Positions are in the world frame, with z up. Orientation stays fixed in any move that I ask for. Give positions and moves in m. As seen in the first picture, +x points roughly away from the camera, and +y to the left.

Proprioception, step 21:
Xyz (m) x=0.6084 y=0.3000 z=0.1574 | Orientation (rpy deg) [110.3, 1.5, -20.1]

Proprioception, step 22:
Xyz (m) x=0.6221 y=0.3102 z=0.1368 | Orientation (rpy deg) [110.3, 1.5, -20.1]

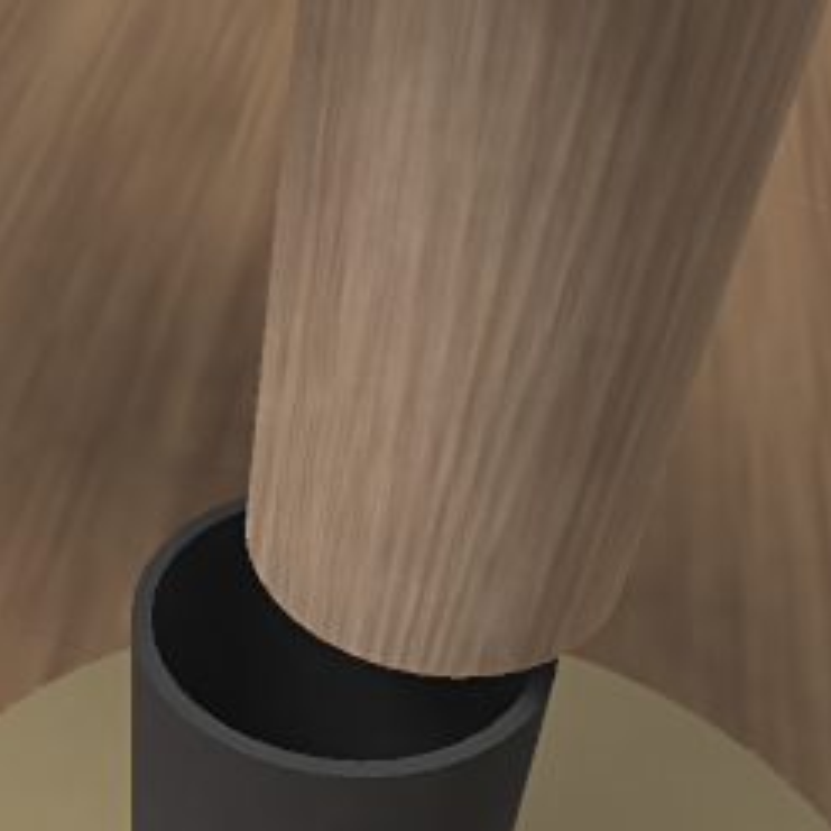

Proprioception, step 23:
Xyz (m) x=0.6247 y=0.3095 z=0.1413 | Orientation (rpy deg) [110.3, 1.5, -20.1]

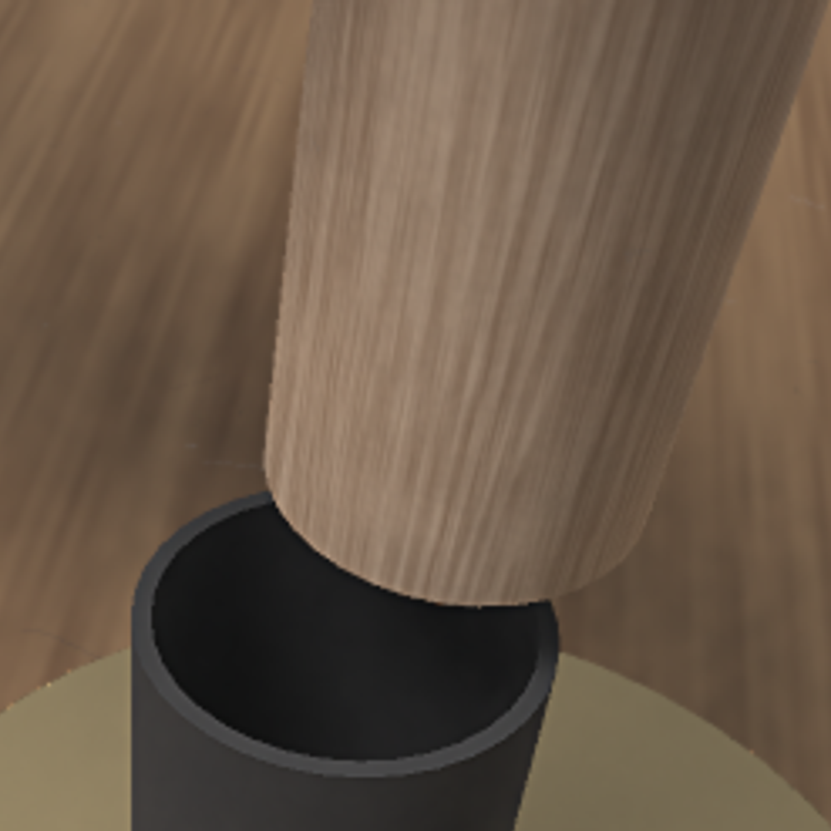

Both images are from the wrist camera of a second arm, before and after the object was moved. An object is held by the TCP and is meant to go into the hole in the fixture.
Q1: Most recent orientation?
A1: [110.3, 1.5, -20.1]
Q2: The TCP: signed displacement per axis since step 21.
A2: x=0.0163 y=0.0095 z=-0.0161
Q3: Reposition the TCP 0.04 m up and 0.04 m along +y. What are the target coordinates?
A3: x=0.6247 y=0.3495 z=0.1813
